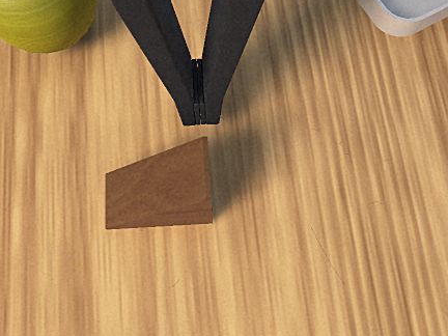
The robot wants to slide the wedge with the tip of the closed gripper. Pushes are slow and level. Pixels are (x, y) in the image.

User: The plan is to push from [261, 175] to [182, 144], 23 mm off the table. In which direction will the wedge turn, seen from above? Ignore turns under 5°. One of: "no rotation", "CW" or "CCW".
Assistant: CCW

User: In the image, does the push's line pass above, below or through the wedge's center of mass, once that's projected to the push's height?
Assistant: Above it

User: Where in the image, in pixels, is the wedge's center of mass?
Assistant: [170, 189]

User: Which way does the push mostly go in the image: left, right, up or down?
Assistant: left
